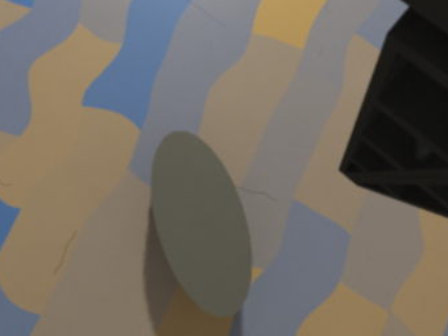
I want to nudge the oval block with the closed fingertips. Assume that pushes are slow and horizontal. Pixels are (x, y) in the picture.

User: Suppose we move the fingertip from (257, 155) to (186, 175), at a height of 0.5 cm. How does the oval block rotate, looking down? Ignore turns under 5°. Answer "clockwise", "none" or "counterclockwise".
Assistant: counterclockwise
